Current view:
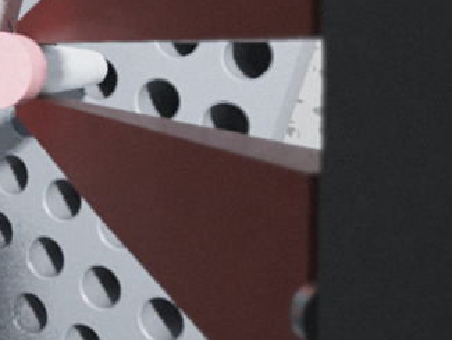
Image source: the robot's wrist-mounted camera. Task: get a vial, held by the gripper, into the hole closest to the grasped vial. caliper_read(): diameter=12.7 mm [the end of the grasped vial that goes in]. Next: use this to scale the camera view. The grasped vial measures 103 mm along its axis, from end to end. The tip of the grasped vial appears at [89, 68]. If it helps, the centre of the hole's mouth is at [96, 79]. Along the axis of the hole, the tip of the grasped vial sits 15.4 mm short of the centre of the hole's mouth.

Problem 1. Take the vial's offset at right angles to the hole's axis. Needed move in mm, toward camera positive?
-4.4 mm
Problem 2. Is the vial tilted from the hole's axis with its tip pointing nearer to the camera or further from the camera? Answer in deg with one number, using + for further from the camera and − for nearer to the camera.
14
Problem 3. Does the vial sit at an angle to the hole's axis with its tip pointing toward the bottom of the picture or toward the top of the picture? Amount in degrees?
0 degrees
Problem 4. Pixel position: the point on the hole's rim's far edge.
[78, 80]
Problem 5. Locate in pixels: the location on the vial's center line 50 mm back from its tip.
[57, 68]
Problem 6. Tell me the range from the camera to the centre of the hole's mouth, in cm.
23.8 cm
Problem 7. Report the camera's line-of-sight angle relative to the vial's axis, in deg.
11 degrees
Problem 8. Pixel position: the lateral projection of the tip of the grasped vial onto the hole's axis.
[79, 81]
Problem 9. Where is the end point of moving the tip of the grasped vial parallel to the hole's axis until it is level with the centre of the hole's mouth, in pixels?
[106, 67]
